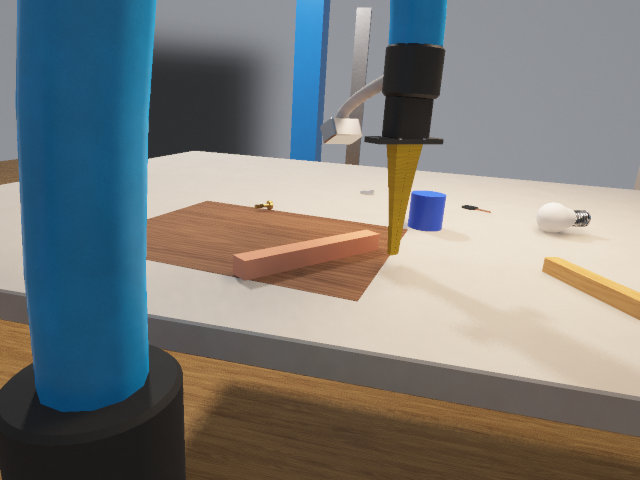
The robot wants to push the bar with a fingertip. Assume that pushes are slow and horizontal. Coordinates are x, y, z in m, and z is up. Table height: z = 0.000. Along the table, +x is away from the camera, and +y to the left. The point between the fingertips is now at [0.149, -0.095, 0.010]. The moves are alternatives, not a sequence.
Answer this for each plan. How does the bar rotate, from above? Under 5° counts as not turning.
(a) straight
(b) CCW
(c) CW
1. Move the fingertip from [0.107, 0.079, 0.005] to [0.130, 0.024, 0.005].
a
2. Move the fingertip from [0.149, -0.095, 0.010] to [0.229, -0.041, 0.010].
b
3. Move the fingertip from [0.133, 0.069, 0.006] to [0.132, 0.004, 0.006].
b
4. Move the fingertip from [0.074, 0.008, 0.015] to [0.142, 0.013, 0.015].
c
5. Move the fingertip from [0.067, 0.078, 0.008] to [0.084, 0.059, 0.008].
a
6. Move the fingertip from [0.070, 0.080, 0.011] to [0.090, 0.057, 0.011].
a
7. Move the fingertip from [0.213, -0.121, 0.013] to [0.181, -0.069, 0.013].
a
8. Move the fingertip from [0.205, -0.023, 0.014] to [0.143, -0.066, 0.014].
c
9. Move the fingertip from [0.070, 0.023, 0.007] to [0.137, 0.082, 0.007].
c
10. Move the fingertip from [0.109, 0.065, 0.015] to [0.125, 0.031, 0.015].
a
